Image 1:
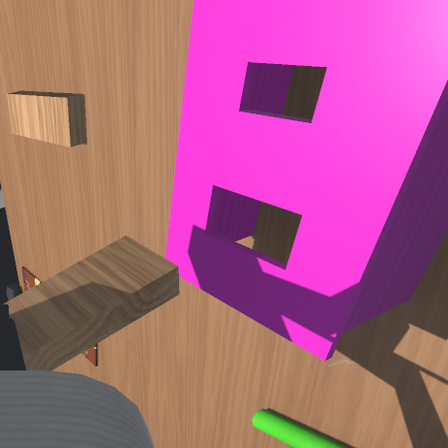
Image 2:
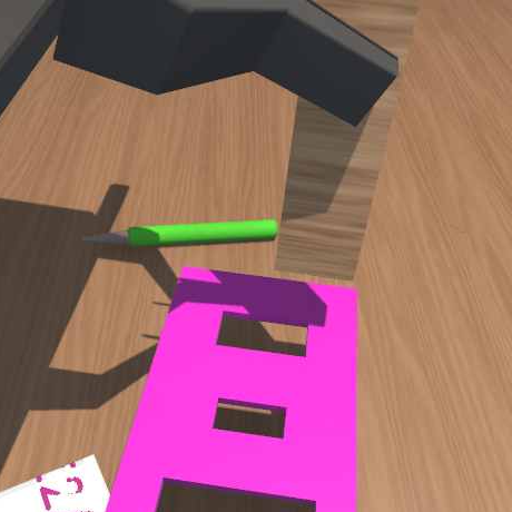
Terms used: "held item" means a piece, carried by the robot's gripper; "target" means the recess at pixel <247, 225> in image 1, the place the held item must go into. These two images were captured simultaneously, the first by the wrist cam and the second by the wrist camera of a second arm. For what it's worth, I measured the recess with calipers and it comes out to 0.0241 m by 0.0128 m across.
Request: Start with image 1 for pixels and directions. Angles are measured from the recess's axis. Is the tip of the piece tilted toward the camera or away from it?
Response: toward
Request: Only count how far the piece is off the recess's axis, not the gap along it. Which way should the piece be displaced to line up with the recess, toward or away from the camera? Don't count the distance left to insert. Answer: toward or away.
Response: toward
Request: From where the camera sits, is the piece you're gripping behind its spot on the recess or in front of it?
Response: Behind
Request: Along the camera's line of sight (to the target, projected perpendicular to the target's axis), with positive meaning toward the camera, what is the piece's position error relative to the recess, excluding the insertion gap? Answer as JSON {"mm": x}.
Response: {"mm": -13.7}
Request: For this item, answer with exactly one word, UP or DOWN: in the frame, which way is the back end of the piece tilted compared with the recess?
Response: DOWN
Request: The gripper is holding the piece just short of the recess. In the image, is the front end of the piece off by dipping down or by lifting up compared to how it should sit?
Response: up
